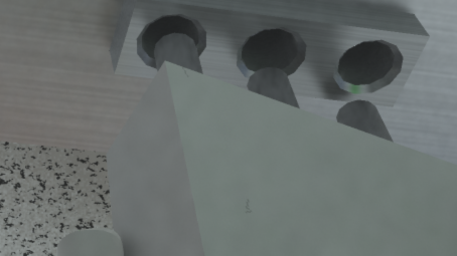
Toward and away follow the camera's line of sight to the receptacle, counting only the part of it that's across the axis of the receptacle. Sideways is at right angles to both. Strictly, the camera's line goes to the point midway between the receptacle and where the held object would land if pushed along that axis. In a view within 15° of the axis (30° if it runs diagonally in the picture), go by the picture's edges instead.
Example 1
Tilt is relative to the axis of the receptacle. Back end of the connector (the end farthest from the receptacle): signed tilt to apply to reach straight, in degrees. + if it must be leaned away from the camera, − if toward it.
3°
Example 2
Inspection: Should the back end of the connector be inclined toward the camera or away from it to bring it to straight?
The back end should be inclined 3° away from the camera.
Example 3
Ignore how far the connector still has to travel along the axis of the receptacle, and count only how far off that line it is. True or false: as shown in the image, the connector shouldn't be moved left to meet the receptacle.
True
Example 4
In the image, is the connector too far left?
Yes
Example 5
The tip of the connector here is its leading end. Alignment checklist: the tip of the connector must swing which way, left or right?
left
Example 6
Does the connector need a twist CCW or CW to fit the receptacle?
It needs a 12° twist CCW.
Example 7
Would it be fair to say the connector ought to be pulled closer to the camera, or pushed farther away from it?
pulled
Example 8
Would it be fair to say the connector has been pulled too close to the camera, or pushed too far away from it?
pushed
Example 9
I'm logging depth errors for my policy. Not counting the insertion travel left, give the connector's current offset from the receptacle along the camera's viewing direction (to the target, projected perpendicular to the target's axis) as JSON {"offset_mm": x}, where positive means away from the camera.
{"offset_mm": 2.0}
